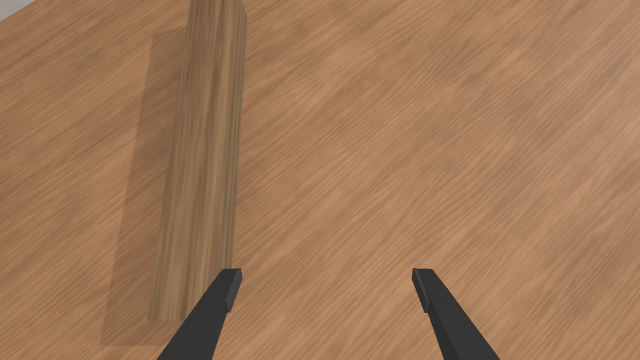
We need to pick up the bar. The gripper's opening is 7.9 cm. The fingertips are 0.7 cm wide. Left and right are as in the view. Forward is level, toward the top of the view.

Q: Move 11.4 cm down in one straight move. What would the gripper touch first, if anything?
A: The table

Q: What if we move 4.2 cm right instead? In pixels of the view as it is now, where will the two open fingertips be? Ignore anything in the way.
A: (331, 272) and (503, 272)

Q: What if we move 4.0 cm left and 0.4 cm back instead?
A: (156, 282) and (326, 282)
